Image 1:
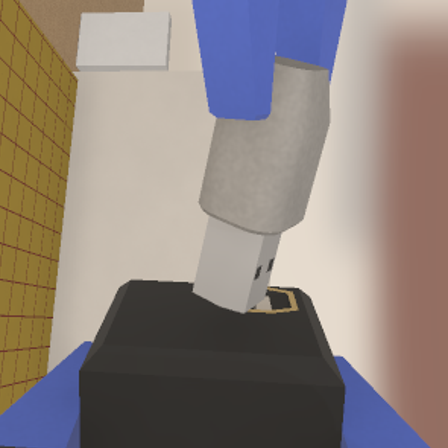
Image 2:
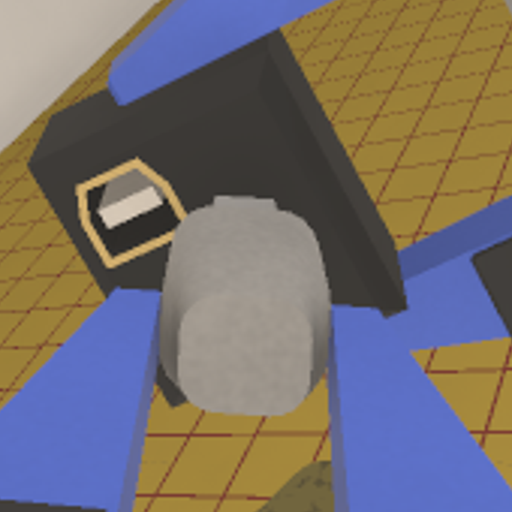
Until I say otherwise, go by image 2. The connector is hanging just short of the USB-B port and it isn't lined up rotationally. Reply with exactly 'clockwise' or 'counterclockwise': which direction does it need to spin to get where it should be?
counterclockwise
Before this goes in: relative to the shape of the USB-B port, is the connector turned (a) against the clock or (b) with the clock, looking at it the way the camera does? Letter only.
b
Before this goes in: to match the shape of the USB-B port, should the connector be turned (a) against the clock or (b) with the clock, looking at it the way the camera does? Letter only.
a
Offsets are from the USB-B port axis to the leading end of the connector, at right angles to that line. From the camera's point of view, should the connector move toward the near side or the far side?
Toward the far side.
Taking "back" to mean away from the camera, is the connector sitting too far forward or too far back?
too far forward
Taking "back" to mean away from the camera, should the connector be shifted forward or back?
back
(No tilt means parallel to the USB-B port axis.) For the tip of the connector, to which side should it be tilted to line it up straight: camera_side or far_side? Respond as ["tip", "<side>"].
["tip", "camera_side"]
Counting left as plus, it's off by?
-12 mm
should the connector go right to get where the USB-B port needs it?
no
